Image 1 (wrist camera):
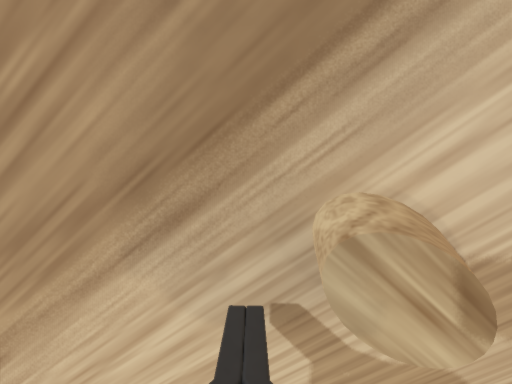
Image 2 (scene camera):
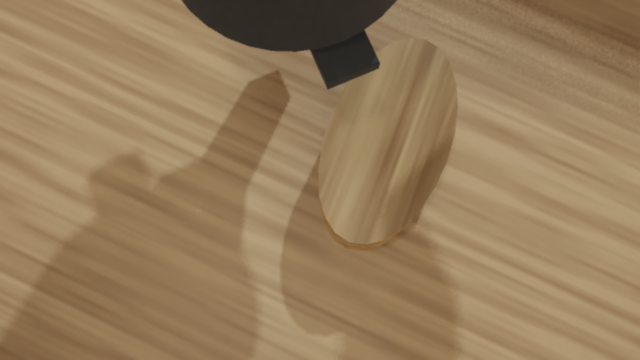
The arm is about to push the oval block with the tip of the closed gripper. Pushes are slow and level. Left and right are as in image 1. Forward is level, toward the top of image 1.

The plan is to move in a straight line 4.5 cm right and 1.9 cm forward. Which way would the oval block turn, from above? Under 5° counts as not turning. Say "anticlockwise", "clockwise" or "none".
clockwise

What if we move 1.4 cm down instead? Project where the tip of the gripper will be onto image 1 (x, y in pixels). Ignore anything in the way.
(247, 291)
